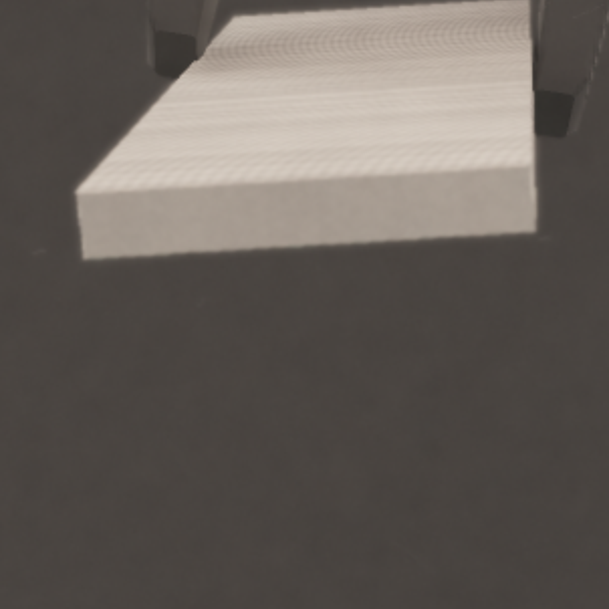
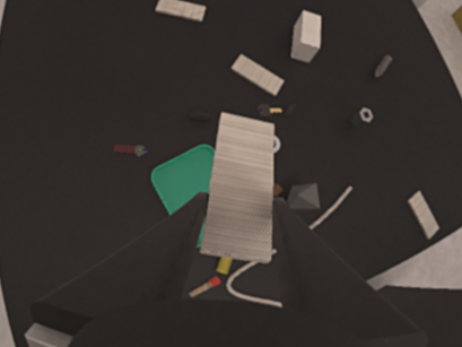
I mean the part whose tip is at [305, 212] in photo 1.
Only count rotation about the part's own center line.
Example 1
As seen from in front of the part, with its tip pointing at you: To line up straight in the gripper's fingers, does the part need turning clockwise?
Yes
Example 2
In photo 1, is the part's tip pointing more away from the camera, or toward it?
Toward
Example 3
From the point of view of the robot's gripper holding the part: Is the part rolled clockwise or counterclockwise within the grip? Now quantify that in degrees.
Clockwise, 13°
